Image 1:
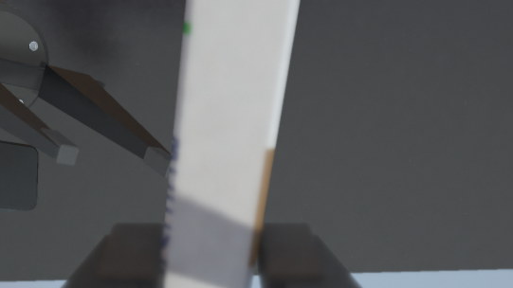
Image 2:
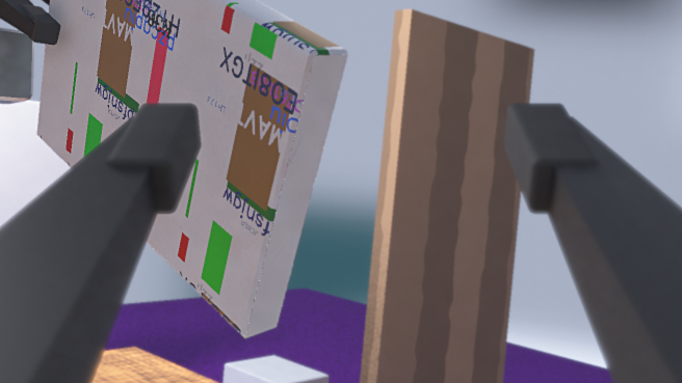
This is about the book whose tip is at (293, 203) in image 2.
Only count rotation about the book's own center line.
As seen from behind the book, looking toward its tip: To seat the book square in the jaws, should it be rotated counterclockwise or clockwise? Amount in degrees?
counterclockwise, 7°

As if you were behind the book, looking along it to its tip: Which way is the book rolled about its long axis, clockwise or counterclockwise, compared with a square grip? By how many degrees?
clockwise, 7°

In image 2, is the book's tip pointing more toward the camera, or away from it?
toward

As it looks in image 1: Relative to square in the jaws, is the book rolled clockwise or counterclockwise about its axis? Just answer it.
clockwise

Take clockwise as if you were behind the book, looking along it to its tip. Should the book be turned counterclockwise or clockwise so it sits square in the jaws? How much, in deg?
counterclockwise, 7°
